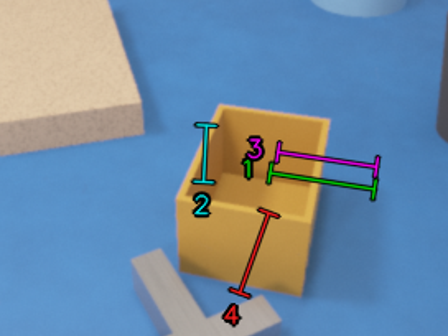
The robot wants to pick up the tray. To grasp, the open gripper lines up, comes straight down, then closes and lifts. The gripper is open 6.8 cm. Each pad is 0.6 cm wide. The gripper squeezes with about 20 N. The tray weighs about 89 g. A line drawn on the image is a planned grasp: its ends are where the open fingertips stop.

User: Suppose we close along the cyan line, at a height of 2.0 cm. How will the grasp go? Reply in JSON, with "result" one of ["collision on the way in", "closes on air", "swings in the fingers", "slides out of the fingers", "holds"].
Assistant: {"result": "collision on the way in"}
